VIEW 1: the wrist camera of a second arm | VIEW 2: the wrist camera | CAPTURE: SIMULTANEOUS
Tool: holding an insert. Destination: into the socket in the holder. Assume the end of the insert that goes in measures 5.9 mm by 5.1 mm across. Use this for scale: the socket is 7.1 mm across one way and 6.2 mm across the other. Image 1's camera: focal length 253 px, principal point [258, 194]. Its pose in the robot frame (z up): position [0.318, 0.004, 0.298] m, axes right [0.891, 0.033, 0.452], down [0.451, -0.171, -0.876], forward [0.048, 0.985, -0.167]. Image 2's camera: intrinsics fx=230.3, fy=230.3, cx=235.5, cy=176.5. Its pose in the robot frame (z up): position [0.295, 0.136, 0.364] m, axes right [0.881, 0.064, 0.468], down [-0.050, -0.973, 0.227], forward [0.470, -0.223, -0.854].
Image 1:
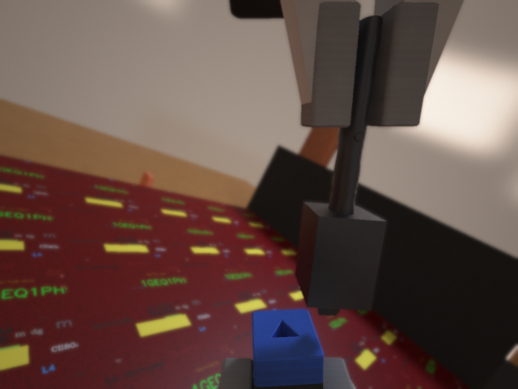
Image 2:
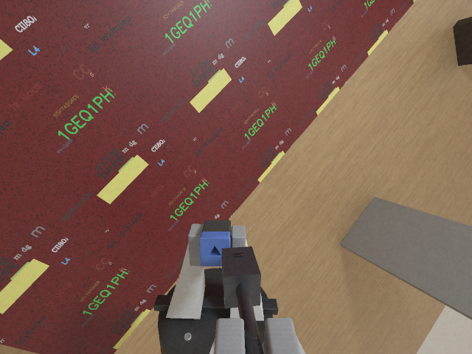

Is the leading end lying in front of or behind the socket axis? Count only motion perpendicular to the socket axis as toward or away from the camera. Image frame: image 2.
In front

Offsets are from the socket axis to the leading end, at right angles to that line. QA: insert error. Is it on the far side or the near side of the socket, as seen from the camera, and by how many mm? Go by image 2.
Near side, 2.6 mm

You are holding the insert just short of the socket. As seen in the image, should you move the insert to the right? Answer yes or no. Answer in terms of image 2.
No

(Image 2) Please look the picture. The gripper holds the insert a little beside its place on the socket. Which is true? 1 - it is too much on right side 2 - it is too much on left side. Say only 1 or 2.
1

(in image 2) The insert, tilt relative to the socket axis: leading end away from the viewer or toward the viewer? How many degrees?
Away, 1 deg

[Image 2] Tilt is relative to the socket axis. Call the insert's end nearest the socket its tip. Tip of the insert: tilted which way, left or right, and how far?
6° to the left
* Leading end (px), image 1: [325, 312]
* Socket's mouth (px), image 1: [283, 330]
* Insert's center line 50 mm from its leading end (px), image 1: [353, 123]
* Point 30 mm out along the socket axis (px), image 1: [283, 223]
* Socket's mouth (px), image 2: [214, 252]
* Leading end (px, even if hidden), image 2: [235, 254]
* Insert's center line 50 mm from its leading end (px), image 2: [251, 337]
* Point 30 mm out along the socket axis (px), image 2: [208, 291]
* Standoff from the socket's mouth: 3.8 mm
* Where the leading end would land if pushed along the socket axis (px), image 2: [235, 250]
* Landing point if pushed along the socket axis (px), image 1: [325, 324]
